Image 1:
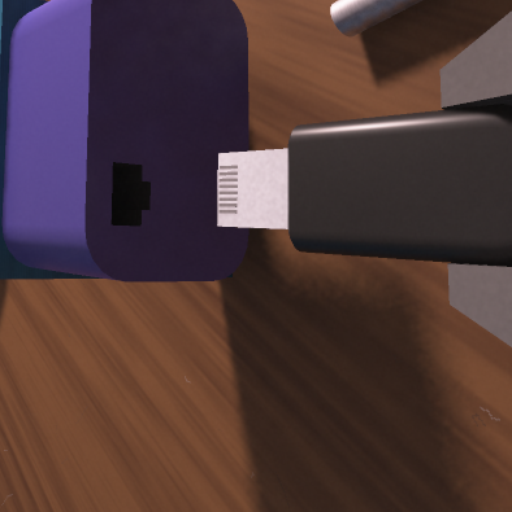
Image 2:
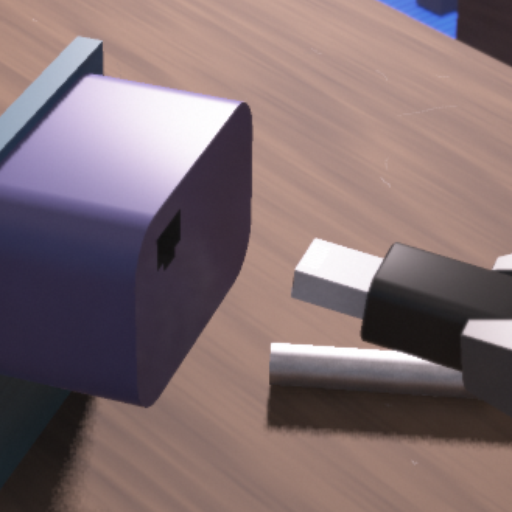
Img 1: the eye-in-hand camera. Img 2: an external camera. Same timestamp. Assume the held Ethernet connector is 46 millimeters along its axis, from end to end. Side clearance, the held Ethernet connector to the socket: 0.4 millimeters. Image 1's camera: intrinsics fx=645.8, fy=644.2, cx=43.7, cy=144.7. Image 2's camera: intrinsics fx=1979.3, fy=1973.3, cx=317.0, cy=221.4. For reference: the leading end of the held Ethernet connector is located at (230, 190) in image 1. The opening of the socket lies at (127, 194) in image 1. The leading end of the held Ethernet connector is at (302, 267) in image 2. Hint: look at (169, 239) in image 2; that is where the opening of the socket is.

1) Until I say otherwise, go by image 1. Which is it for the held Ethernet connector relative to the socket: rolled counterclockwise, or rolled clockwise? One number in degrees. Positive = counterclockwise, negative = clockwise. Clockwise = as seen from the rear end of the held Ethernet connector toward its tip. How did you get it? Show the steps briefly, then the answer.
Across its tip, its midline runs from (229, 226) to (230, 155)
Matched to the socket, that would run from (229, 226) to (230, 155)
So it's rolled about 0°
Final answer: 0
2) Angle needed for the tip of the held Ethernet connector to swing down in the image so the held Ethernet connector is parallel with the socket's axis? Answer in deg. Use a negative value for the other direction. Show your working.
Tip at (230, 190)
30 mm back along its center line: (427, 188)
If it were straight, that would be at (413, 183)
The difference has a component of 4.8 px down in the image
At about 8.13 px/mm, that's 4.8 / 8.13 = 0.6 mm
Its rear end leans asin(0.6 / 30) = 1° that way, so its tip points up in the image
Final answer: 1
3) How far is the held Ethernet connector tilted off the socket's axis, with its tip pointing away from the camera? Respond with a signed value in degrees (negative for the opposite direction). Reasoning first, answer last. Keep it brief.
If it were straight, the held Ethernet connector would be seen about 46° from end-on
It's seen about 52° from end-on
Its rear end leans 52 - 46 = 6° away from the camera, so its tip points toward the camera
Final answer: -6
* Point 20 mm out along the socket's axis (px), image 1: (198, 191)
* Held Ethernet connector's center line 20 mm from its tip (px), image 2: (401, 297)
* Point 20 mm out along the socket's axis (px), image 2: (266, 259)
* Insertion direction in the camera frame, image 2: [-0.95, -0.19, 0.25]
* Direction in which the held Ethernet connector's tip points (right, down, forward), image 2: [-0.94, -0.28, 0.20]
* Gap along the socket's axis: 27.4 mm
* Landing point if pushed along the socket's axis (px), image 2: (168, 239)
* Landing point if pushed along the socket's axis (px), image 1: (126, 194)
